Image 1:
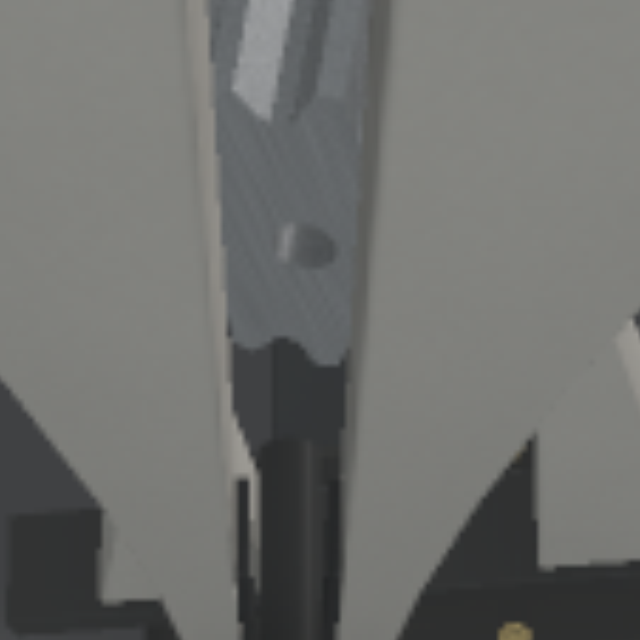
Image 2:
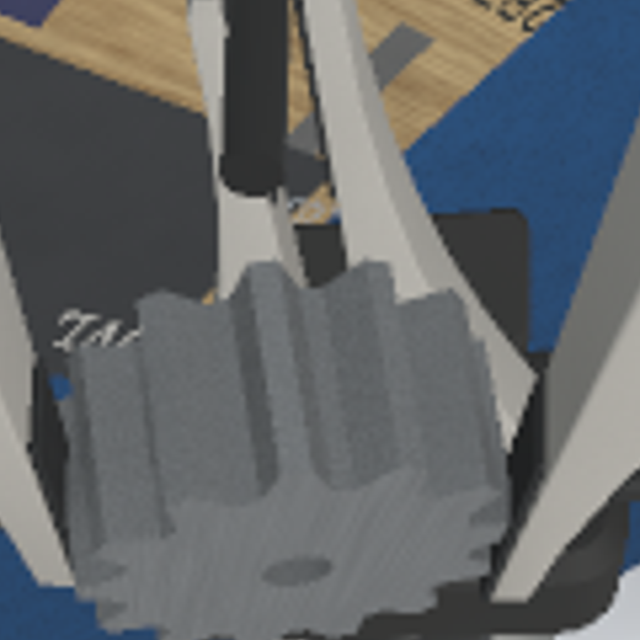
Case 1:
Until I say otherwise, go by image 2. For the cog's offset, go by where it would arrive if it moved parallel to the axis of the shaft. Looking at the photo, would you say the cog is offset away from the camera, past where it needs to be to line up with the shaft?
Yes

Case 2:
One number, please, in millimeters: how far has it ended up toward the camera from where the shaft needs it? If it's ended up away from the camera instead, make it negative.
-3.6 mm

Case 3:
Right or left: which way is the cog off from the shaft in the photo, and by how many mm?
Right, 2.4 mm

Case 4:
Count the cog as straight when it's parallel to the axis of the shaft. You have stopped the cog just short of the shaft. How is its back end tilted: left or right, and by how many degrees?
Right, 10°

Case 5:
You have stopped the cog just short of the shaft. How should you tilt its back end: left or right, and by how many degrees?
Left, 10°

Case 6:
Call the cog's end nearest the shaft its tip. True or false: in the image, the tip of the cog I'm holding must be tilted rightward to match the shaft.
True
